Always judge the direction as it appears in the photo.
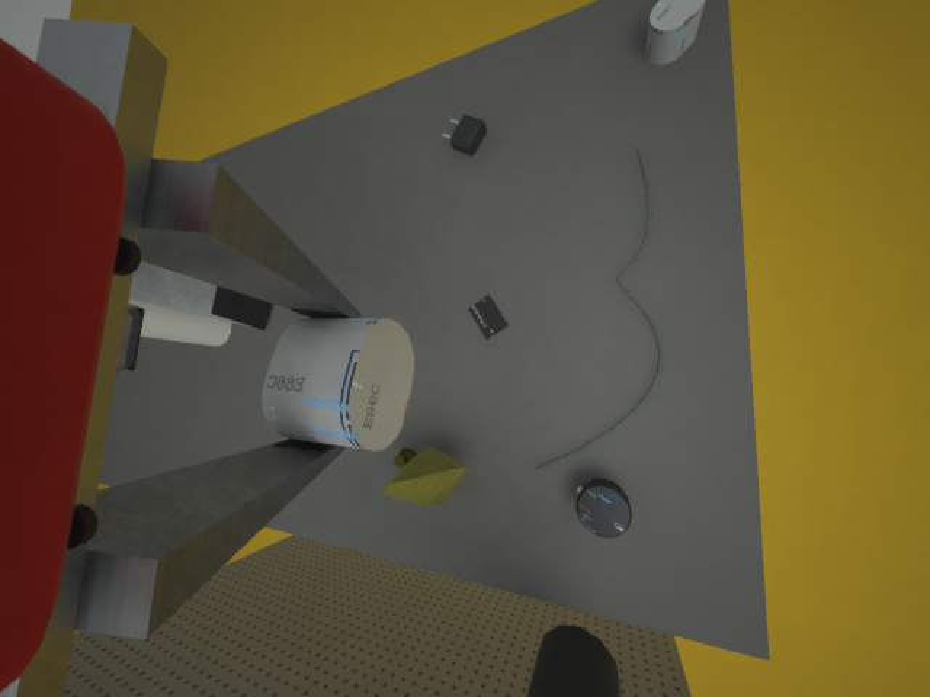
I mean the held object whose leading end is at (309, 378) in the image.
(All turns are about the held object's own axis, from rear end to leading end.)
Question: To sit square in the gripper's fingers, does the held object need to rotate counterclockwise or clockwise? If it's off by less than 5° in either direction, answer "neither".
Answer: Counterclockwise
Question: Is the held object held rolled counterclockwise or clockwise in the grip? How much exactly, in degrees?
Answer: Clockwise, 14°
